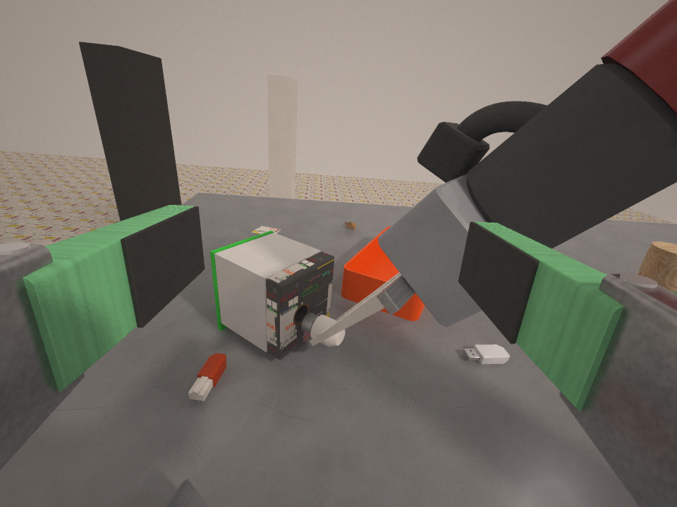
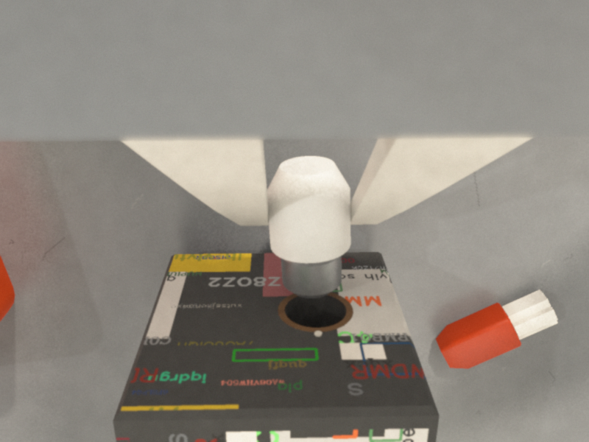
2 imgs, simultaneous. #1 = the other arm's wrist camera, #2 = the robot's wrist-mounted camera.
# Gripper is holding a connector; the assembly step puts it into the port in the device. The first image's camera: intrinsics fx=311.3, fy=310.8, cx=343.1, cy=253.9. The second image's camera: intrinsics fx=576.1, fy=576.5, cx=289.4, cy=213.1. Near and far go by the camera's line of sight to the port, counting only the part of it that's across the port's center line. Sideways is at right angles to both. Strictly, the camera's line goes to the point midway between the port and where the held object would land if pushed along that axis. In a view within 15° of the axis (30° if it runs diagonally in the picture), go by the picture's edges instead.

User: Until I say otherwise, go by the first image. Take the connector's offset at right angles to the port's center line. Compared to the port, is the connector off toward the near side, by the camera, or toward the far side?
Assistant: Toward the far side, 4.2 mm.
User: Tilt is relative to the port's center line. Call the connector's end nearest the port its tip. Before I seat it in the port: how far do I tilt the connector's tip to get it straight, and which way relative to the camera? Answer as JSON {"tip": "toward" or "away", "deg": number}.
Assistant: {"tip": "away", "deg": 1.6}
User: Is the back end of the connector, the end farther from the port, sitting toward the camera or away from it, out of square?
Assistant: Away from it
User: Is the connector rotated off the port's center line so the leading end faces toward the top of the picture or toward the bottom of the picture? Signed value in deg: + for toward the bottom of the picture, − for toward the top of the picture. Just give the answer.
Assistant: +2.6
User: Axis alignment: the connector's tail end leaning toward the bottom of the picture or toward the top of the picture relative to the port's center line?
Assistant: Up
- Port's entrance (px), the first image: (301, 314)
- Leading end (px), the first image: (305, 320)
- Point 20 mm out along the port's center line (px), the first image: (319, 323)
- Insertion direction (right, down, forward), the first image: [-0.82, -0.31, 0.48]
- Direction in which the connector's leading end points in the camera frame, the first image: [-0.85, -0.28, 0.44]
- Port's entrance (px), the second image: (315, 309)
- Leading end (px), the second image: (312, 287)
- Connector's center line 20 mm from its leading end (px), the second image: (309, 223)
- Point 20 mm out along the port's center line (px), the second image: (316, 245)
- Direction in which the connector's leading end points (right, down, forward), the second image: [0.05, 0.91, 0.42]
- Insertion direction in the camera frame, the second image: [0.00, 0.92, 0.40]
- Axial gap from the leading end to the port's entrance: 4.2 mm
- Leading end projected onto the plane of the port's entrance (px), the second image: (312, 299)
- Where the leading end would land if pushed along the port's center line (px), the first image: (301, 318)
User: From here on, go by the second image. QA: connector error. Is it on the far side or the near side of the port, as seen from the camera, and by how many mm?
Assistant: Far side, 5.2 mm
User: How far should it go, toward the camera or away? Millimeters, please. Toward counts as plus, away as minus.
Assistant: +5.2 mm
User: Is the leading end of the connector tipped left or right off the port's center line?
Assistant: Right
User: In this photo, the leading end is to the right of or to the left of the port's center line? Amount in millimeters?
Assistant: 1.0 mm left
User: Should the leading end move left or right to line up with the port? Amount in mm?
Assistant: 1.0 mm right
